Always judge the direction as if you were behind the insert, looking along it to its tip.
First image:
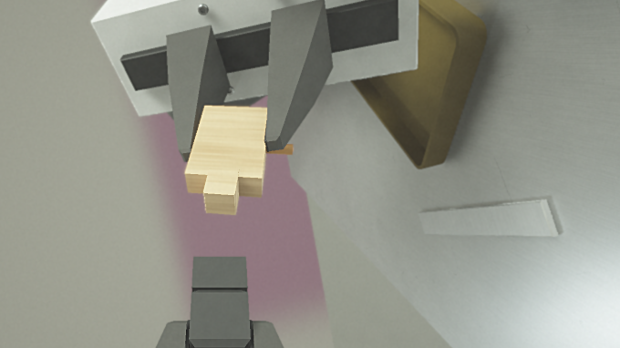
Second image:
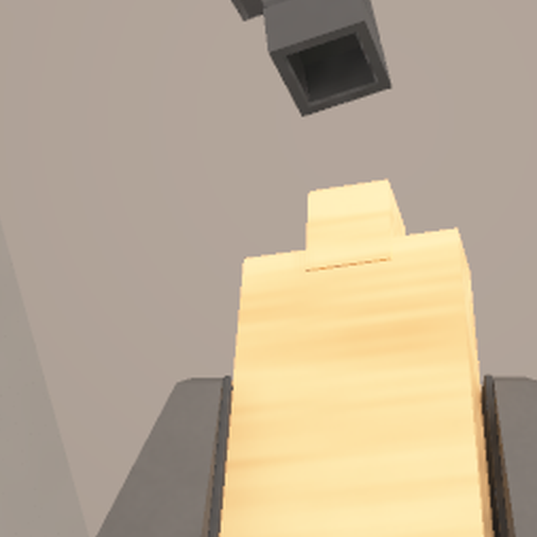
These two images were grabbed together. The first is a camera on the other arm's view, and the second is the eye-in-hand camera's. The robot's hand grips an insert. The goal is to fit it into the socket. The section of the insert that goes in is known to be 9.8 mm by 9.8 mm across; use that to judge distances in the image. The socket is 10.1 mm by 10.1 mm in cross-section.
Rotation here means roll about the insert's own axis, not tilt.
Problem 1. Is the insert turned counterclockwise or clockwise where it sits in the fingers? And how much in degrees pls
14° counterclockwise

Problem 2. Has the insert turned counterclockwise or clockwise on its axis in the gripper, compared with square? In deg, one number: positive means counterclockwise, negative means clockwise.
+14
